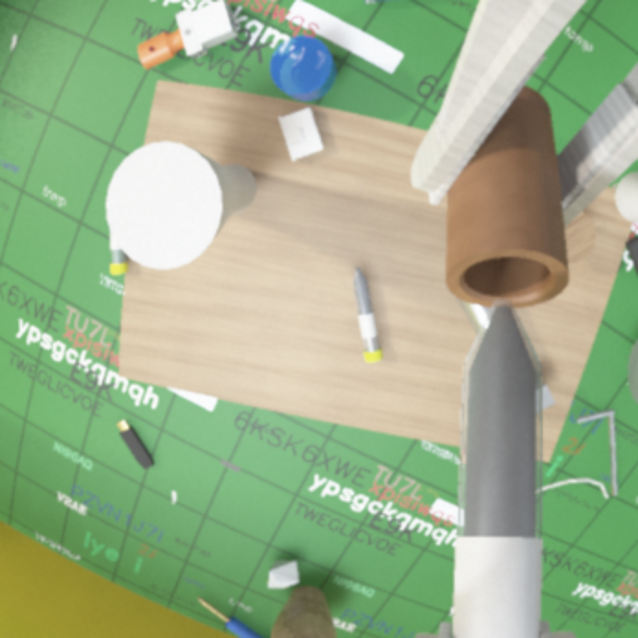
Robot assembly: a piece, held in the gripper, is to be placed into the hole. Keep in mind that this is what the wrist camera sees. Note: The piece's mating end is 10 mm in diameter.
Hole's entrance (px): [507, 281]
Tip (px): [502, 303]
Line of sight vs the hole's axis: 61°
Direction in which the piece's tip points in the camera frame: [0.04, -0.95, 0.32]
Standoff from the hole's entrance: 4.1 mm
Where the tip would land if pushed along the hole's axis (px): [502, 276]
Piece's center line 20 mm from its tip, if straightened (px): [505, 453]
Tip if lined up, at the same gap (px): [508, 308]
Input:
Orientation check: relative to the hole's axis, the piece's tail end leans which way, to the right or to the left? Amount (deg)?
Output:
2° left
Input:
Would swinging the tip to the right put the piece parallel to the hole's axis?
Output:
No
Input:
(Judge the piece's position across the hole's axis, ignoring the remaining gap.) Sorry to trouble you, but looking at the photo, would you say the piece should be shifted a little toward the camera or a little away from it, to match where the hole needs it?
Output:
away
